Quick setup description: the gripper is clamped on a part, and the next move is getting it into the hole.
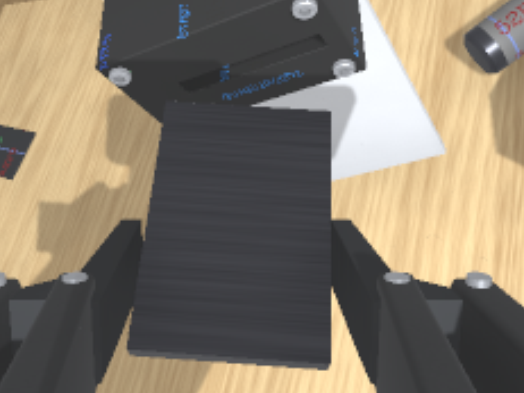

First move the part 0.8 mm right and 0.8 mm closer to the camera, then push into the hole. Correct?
Not yet. Swing the part's back end 4° right and 2° farther from the camera, pivoting on its tip. Turn it 29° counterclockwise, as seen from its back end. Then make that move, and slide it straight in.
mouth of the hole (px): x=249, y=65
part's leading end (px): x=247, y=111
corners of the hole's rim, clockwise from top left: x=177, y=83, x=319, y=34, x=327, y=46, x=188, y=93
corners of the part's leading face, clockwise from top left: x=165, y=100, x=330, y=110, x=328, y=122, x=167, y=112
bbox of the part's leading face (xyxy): [165, 100, 330, 122]
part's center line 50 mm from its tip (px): x=235, y=269
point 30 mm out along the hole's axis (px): x=250, y=150
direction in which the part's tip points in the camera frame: [0.07, -0.86, 0.51]
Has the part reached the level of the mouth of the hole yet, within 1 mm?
no
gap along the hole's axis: 16.2 mm
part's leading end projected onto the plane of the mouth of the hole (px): x=247, y=67
